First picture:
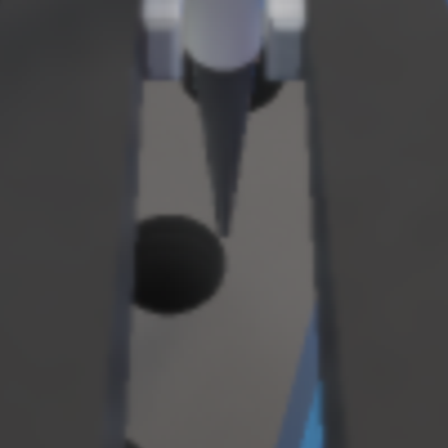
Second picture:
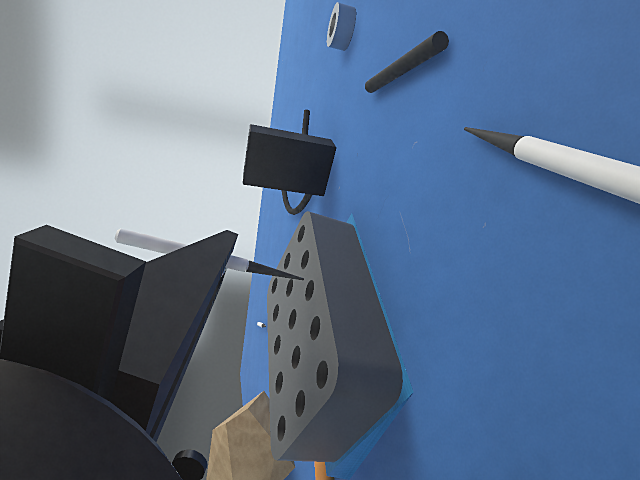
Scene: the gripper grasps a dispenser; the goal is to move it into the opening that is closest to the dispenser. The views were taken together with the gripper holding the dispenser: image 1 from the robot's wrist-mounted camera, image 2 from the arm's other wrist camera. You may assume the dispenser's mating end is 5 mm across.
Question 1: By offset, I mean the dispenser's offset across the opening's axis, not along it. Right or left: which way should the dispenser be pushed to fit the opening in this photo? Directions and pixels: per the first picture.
It should be pushed to the left.

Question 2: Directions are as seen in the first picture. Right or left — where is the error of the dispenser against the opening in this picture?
Right
